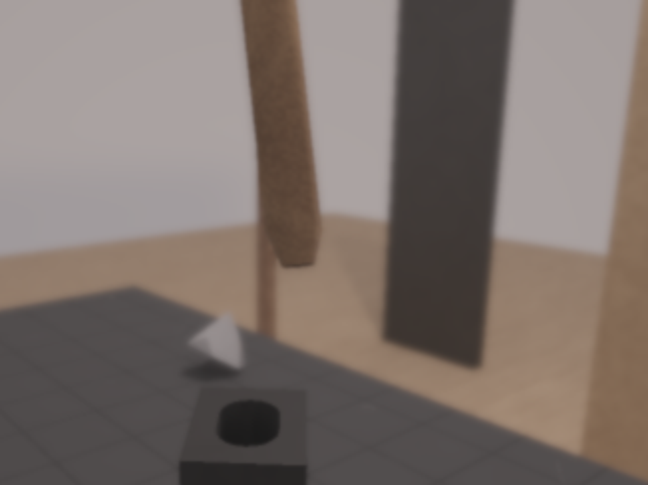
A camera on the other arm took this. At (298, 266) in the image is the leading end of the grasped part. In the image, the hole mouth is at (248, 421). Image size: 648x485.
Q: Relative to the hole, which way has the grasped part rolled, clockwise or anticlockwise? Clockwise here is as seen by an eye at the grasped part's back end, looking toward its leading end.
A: Clockwise

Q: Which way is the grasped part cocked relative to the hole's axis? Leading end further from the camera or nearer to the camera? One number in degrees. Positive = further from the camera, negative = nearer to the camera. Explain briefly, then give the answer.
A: If it were straight, the grasped part would be seen about 73° from end-on
It's seen about 95° from end-on
Its back end leans 95 - 73 = 22° further from the camera, so its leading end points nearer to the camera
So: -22

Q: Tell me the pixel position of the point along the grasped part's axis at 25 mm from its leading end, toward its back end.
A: (274, 50)

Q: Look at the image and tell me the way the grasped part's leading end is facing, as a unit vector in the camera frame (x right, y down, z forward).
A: [0.11, 0.99, -0.03]

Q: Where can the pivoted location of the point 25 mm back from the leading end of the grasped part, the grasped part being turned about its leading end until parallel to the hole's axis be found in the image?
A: (304, 30)

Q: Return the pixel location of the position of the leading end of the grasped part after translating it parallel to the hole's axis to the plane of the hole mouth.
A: (294, 425)
